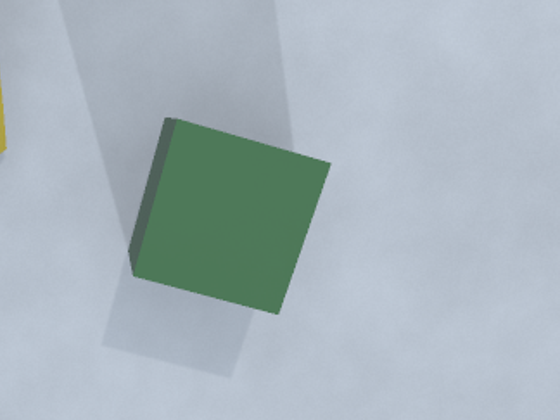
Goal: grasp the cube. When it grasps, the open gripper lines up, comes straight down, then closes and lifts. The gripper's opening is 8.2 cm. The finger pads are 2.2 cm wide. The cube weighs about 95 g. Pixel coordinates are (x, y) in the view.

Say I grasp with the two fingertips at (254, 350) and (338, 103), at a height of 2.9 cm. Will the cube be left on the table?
No.
